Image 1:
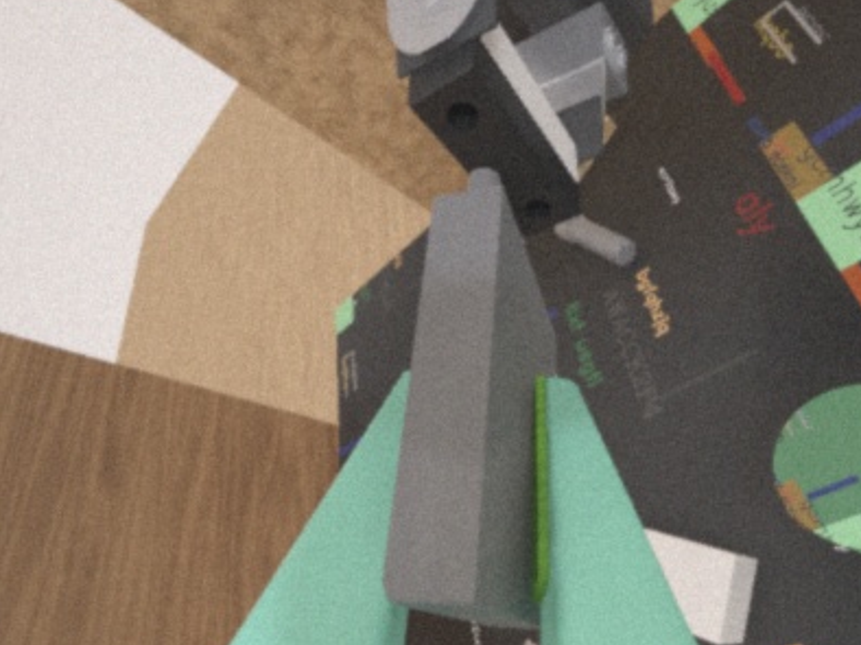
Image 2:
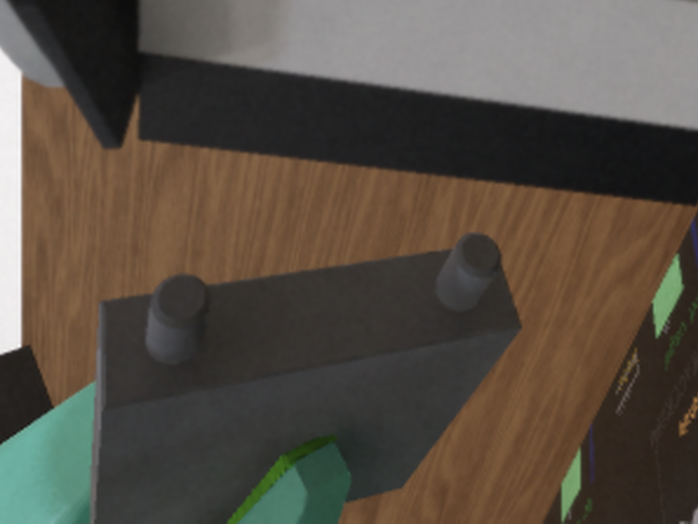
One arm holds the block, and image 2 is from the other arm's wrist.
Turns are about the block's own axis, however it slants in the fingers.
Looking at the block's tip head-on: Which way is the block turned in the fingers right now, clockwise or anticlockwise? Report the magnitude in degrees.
Clockwise, 18 degrees
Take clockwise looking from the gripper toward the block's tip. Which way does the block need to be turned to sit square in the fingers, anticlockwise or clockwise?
Clockwise
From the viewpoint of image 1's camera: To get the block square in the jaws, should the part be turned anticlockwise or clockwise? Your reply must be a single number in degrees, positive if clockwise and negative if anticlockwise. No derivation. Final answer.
18
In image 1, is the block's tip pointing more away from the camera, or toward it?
Away
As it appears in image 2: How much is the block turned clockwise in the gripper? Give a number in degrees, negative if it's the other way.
18
